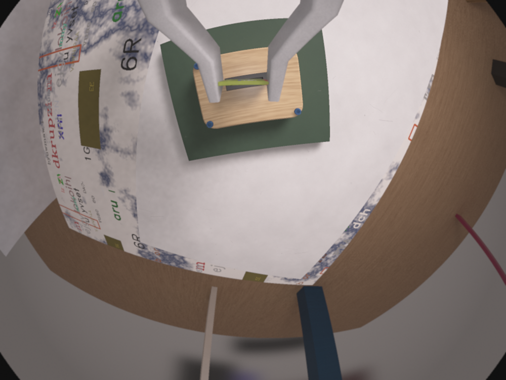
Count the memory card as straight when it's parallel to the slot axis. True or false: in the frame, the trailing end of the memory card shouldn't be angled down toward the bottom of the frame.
True
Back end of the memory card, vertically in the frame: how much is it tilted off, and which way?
3.0°, down
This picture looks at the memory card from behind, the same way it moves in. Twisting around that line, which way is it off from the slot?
Clockwise.
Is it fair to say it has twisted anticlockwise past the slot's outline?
No
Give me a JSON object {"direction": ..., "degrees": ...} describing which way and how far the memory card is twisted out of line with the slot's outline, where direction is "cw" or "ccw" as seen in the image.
{"direction": "cw", "degrees": 8.6}
